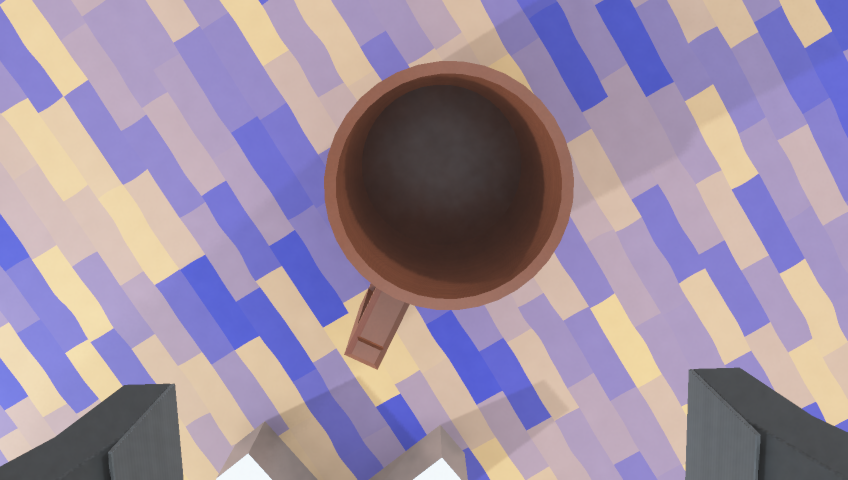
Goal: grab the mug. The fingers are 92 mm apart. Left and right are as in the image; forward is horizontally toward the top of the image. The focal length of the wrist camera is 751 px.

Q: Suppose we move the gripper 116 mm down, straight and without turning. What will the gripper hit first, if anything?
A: Nothing
